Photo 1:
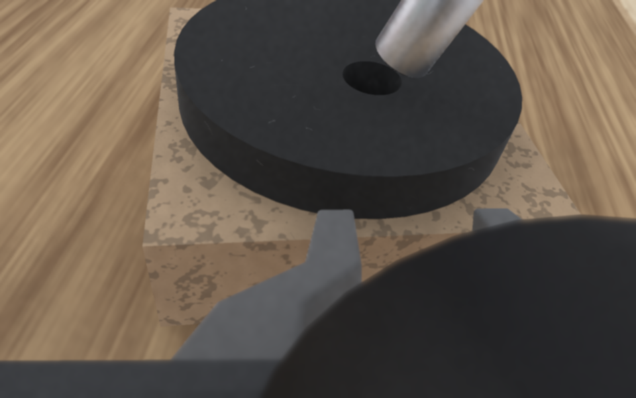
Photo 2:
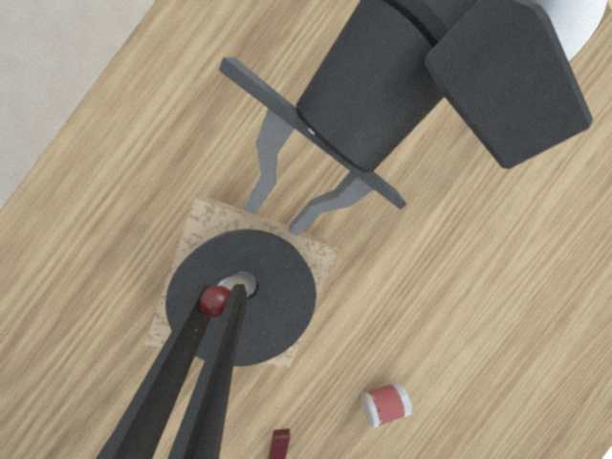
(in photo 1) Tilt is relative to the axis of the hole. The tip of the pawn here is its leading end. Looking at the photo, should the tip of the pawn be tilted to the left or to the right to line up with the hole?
To the right.
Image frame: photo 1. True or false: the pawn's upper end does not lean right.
false
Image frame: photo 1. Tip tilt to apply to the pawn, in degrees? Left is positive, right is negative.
-19.0°
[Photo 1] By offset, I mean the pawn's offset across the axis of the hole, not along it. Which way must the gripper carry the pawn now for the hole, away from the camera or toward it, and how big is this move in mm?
Away from the camera, 6.4 mm.
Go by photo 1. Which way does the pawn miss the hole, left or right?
right
